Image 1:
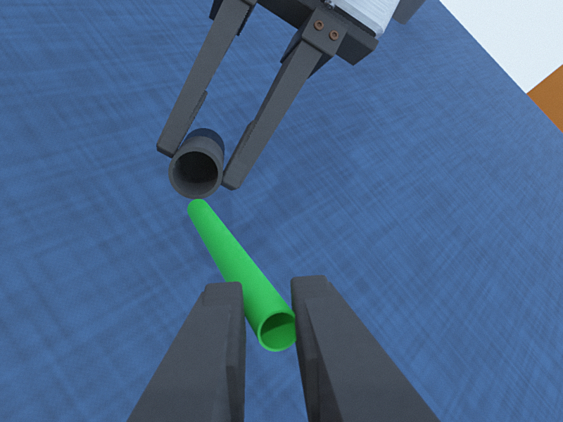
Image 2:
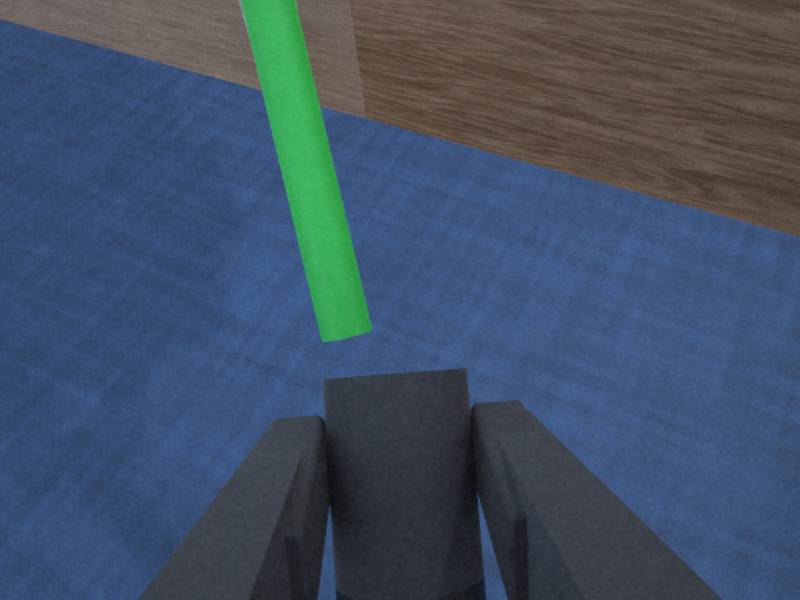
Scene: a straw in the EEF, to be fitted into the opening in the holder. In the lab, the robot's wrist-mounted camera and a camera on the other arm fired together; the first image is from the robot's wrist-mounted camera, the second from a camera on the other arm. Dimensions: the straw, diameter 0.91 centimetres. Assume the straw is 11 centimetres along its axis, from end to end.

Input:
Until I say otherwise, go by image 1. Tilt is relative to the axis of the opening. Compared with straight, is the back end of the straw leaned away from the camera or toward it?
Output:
Toward the camera

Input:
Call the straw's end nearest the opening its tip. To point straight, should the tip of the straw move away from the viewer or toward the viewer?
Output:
toward

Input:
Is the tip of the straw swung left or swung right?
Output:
It's swung left.

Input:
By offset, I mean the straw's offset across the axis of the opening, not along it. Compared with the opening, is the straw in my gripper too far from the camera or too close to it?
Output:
It's too far from the camera.

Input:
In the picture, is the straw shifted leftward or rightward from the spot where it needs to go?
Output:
It's shifted rightward.

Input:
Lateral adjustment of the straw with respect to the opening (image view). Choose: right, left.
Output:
Left

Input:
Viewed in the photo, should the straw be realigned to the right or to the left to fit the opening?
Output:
Left
